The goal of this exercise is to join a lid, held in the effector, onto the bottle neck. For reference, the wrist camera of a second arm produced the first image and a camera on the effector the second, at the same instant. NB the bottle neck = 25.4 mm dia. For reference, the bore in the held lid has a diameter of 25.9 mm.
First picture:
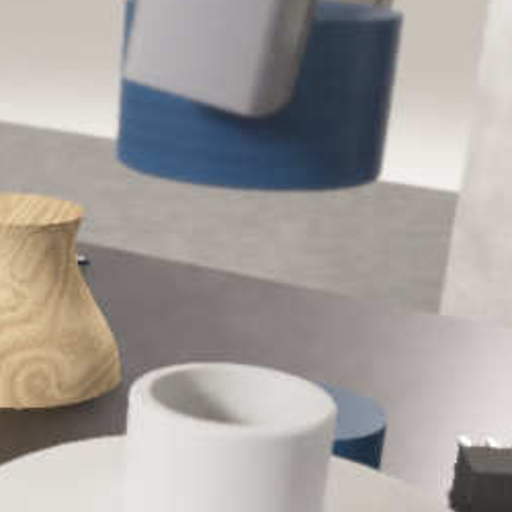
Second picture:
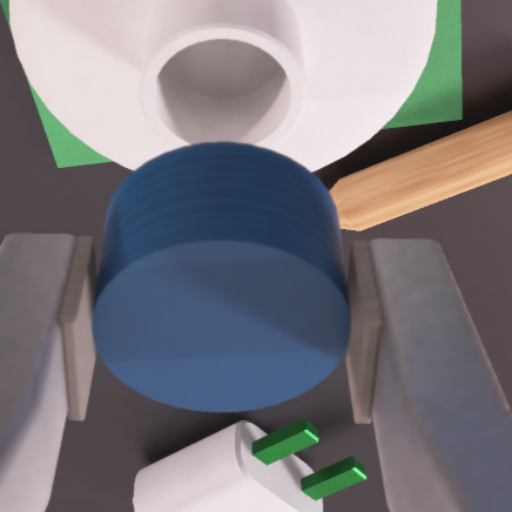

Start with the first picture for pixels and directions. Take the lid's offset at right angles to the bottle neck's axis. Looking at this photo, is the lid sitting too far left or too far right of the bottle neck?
It's sitting too far left.
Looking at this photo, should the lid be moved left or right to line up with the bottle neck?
It should be moved right.
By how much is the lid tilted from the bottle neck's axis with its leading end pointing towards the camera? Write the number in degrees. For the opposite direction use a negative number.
0
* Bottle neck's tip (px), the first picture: (233,395)
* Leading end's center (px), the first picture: (247,164)
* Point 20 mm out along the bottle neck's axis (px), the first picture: (249,234)
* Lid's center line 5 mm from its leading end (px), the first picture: (251,120)
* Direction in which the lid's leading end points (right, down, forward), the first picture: [-0.04, 0.91, 0.40]
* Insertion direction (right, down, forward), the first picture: [-0.04, 0.91, 0.40]
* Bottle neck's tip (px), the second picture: (222,97)
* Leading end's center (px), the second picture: (222,231)
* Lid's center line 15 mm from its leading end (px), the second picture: (221,318)
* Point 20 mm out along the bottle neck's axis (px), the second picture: (221,184)
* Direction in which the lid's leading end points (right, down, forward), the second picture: [-0.01, -0.64, 0.77]
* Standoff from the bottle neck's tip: 28.1 mm
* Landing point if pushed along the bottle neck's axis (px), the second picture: (223,102)
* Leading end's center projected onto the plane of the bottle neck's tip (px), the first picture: (224,394)
